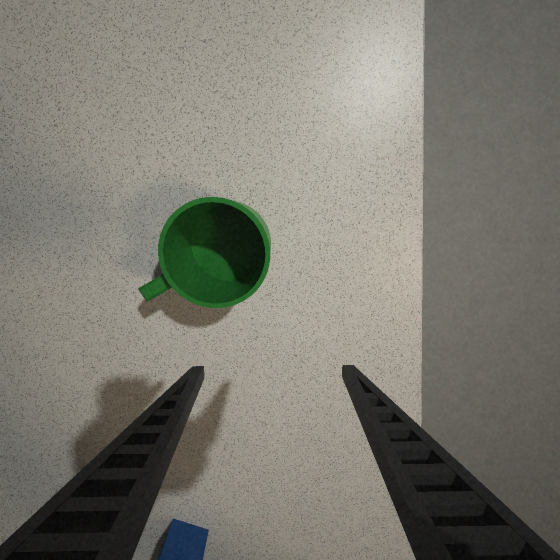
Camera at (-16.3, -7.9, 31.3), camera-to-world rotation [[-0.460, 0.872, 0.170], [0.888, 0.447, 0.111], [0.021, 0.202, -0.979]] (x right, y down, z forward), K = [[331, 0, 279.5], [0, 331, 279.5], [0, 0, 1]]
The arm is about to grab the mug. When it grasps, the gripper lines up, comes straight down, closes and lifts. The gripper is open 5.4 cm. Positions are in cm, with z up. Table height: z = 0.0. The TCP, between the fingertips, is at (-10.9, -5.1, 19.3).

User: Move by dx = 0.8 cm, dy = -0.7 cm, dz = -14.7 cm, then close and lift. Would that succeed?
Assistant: No
